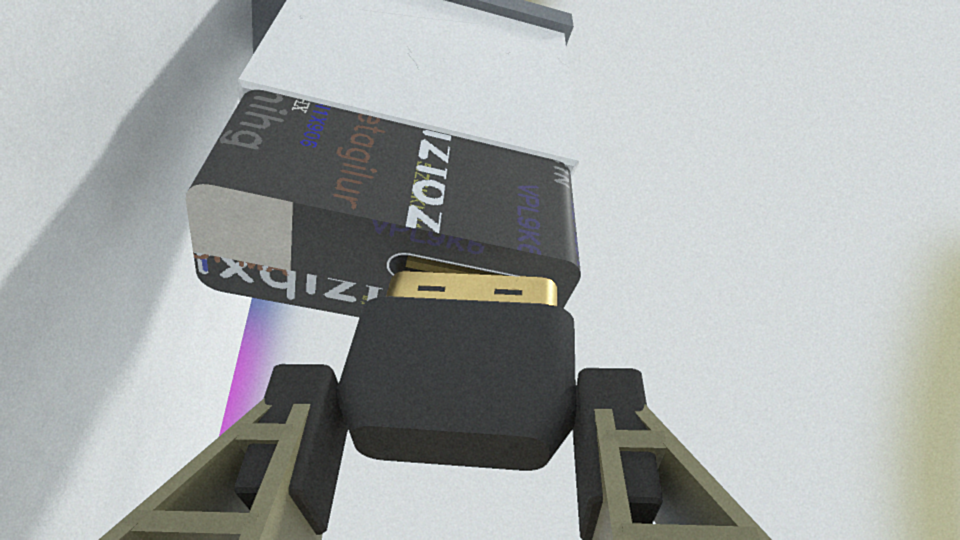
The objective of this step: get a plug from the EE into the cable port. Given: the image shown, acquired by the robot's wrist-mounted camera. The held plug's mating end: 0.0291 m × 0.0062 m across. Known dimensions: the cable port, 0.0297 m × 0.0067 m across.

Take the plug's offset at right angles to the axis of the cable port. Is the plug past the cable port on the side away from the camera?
No
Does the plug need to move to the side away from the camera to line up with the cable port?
Yes
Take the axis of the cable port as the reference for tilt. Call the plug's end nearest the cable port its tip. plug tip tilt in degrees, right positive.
3
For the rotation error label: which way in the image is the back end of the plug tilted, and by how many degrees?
Left, 3°
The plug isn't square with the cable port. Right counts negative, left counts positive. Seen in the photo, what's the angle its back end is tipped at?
3°
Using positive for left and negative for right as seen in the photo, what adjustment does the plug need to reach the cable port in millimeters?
+1.2 mm
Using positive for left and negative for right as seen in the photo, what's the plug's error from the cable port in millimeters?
-1.2 mm
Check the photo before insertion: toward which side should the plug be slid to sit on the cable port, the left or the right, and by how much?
The left, 1.2 mm
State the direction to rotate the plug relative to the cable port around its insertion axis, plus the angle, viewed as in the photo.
clockwise, 17°
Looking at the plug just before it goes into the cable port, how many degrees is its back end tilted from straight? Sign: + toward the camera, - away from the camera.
+2°
